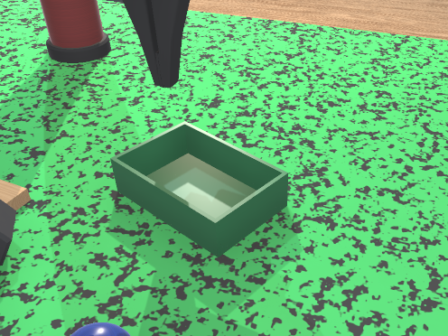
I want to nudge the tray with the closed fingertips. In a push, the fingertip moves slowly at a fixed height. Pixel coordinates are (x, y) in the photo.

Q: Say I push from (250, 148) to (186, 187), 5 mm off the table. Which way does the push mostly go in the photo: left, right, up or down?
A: left

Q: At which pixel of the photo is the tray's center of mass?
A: (200, 187)

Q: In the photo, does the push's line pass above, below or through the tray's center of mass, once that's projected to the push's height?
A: Above it

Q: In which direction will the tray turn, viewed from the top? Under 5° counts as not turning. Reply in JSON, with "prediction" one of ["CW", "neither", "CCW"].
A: {"prediction": "CCW"}
